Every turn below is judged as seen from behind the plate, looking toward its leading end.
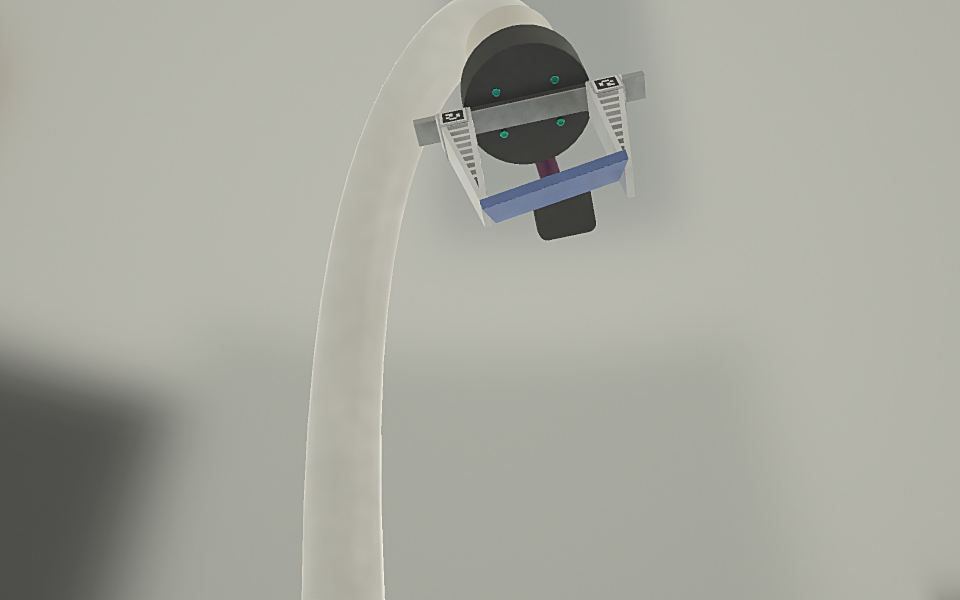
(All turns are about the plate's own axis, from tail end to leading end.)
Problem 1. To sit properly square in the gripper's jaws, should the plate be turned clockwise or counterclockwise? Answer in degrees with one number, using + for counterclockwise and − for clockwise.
7
